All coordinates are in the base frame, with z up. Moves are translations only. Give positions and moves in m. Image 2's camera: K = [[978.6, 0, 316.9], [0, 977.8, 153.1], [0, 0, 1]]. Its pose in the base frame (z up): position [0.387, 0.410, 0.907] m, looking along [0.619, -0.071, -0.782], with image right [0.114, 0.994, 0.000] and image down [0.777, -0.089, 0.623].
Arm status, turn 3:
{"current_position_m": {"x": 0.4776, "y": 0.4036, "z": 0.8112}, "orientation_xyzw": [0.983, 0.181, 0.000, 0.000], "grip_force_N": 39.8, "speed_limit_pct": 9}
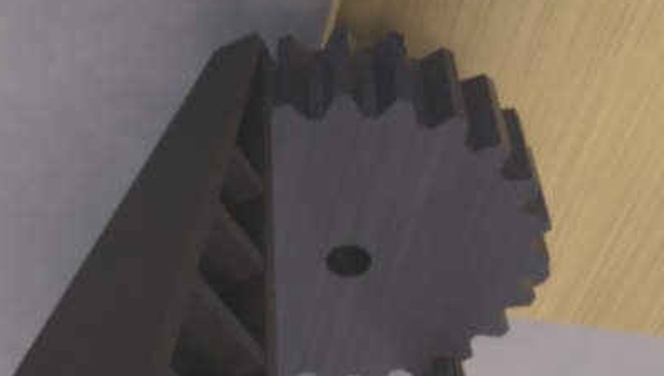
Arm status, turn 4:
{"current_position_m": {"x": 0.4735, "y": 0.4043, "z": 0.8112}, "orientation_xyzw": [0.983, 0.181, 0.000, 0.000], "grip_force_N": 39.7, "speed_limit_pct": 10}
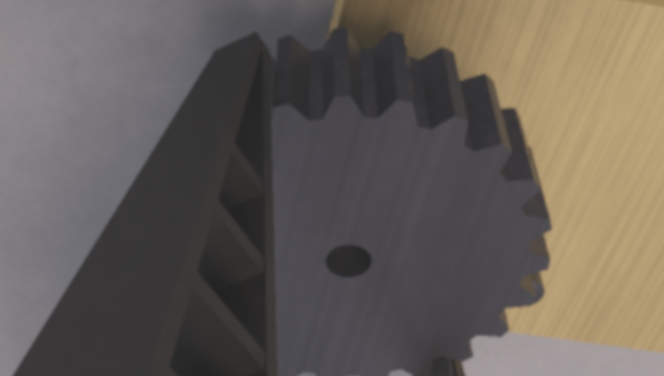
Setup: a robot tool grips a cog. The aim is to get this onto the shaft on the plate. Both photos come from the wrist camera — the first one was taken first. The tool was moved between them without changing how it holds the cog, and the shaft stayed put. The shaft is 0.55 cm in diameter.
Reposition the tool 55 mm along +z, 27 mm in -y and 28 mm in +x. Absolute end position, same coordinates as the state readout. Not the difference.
{"x": 0.5015, "y": 0.3773, "z": 0.8662}
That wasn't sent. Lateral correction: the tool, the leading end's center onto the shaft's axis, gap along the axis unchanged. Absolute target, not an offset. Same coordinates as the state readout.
{"x": 0.4986, "y": 0.4292, "z": 0.8112}
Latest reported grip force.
39.7 N
